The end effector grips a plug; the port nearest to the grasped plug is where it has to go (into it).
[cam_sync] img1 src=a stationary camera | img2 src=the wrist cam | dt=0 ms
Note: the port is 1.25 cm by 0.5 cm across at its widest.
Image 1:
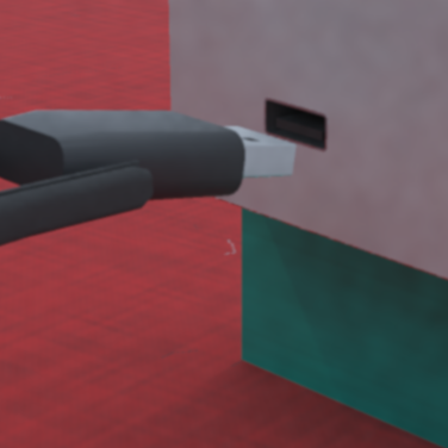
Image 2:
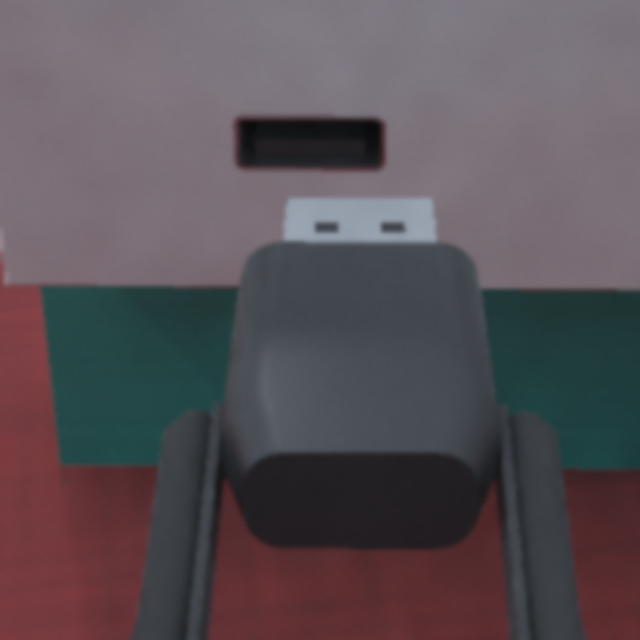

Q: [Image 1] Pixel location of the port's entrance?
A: (295, 124)
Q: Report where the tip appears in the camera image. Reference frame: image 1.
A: (265, 150)
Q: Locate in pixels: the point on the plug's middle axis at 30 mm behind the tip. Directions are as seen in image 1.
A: (92, 155)
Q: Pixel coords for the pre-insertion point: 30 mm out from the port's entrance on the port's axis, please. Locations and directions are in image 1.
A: (132, 160)
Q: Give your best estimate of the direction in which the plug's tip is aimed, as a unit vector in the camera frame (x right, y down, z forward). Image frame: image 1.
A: [0.61, -0.12, 0.79]
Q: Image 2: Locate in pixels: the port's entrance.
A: (309, 143)
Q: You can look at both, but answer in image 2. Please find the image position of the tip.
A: (359, 221)
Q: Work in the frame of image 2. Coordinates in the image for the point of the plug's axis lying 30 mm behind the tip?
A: (360, 416)
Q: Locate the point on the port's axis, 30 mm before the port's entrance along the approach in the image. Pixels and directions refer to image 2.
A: (298, 363)
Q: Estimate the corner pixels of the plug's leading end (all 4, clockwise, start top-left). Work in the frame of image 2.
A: (286, 196), (432, 197), (431, 246), (287, 245)
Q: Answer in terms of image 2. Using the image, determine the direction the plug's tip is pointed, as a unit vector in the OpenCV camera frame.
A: [-0.01, -0.39, 0.92]
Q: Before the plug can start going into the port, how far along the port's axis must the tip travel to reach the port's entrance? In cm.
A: 1.02 cm
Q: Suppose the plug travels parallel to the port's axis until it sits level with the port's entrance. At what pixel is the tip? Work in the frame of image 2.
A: (360, 155)
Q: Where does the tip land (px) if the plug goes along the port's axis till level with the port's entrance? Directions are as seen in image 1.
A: (316, 138)
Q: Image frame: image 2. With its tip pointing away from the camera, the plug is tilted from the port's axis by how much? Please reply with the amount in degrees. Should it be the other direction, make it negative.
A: 9.1
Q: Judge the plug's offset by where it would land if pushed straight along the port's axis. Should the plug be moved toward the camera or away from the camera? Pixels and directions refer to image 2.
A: toward the camera
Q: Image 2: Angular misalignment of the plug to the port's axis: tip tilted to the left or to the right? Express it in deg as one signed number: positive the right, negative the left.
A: -0.1
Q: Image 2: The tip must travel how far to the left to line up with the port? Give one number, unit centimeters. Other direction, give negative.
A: 0.44
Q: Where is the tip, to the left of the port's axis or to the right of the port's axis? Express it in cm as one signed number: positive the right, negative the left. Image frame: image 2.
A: 0.44
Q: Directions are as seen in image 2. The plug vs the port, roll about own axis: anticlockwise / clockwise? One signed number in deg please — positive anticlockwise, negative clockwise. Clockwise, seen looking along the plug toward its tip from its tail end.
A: 0.0
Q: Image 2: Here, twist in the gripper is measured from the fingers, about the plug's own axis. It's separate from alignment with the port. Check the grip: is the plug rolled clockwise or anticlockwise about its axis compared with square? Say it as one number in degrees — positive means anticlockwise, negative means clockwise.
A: 0.0
